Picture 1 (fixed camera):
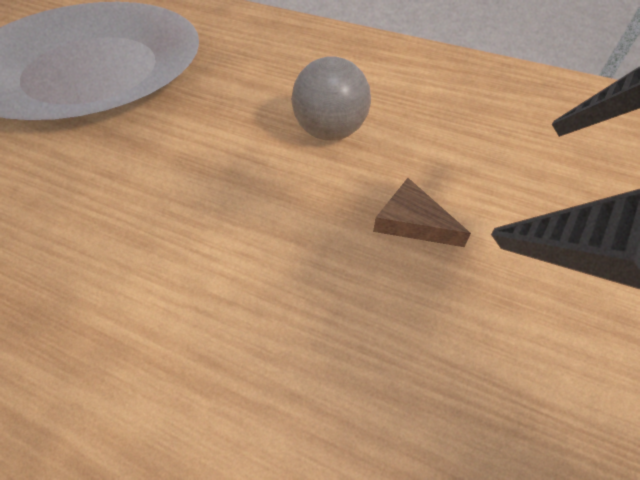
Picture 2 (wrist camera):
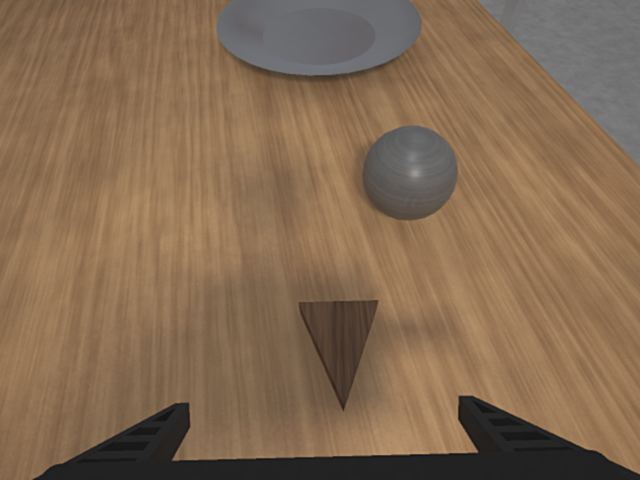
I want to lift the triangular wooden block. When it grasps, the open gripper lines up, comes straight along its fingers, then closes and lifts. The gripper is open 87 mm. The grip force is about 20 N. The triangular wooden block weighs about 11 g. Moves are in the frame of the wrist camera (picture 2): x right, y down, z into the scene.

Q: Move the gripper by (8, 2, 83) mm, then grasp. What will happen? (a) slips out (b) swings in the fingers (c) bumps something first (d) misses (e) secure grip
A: e
